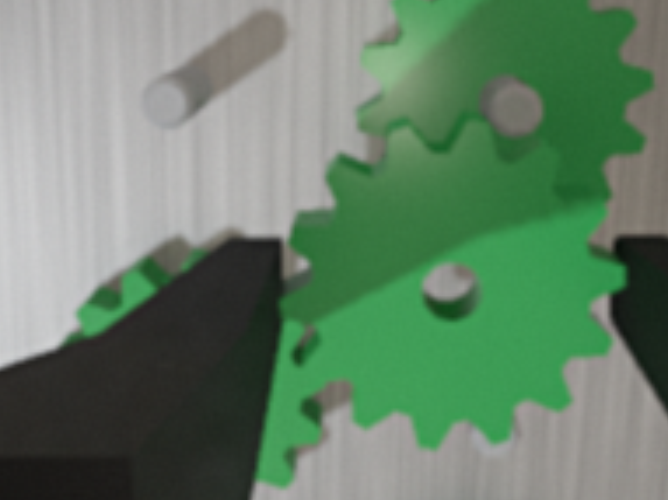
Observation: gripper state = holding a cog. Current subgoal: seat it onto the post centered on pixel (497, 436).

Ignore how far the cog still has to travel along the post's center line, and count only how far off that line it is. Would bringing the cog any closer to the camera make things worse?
Yes
